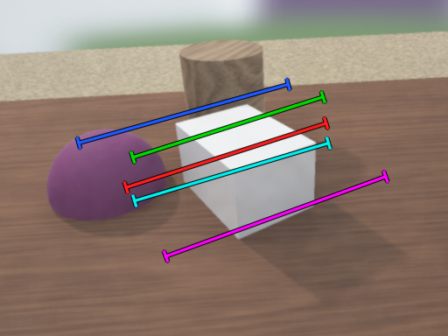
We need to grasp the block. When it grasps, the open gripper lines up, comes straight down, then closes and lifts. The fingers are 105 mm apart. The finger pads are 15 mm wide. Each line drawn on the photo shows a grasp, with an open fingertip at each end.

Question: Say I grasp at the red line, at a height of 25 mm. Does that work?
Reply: Yes
